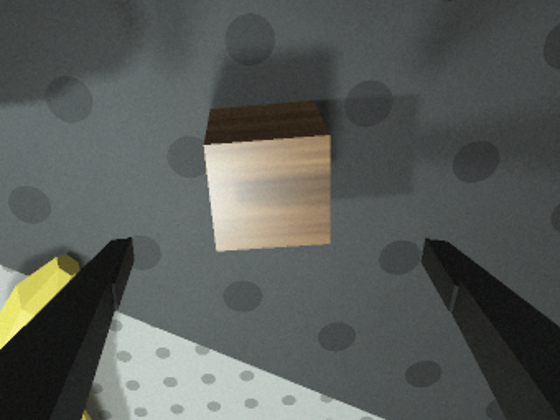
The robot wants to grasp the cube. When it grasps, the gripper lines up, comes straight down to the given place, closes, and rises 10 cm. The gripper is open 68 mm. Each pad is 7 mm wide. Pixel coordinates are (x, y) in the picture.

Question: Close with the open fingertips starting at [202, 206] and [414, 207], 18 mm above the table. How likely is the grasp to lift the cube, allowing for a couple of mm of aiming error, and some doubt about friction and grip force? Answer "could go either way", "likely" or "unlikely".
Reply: could go either way
